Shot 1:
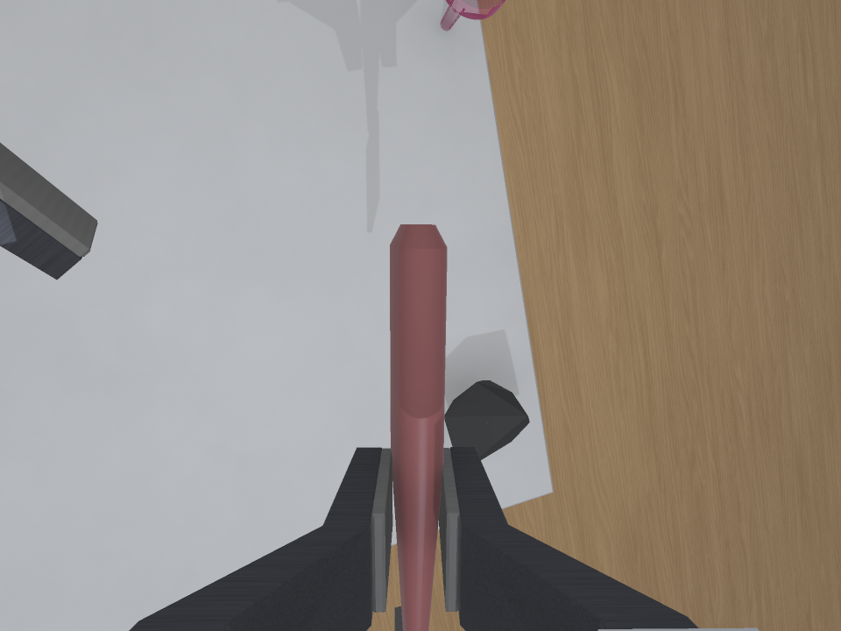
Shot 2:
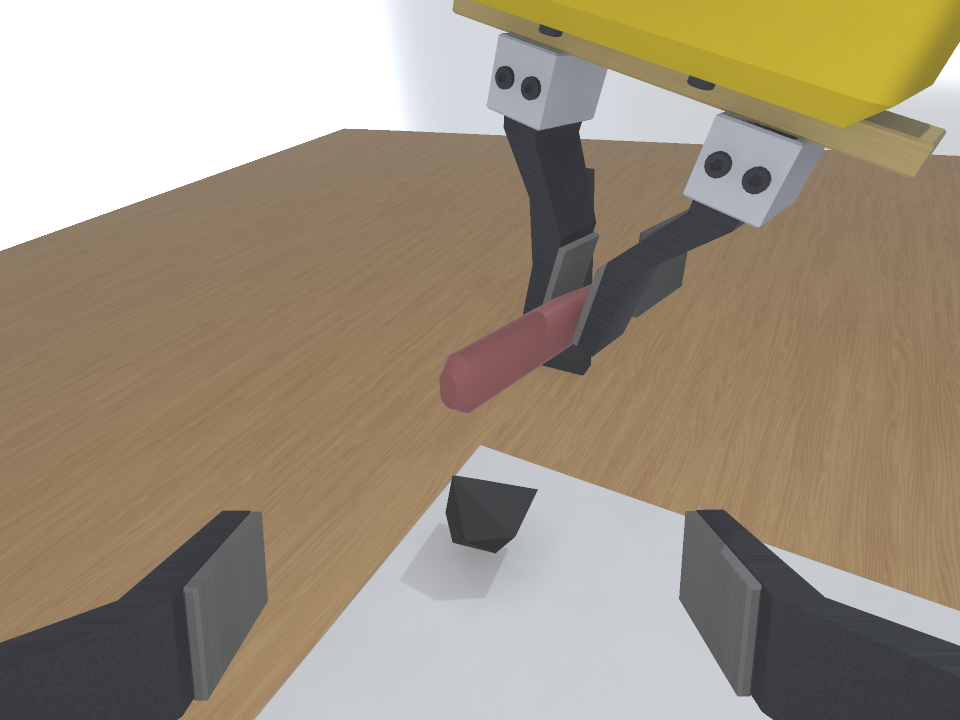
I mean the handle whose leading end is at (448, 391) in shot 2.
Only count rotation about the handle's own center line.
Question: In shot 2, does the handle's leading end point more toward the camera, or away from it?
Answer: Toward
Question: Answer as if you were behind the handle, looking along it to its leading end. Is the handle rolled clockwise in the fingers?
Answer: Yes
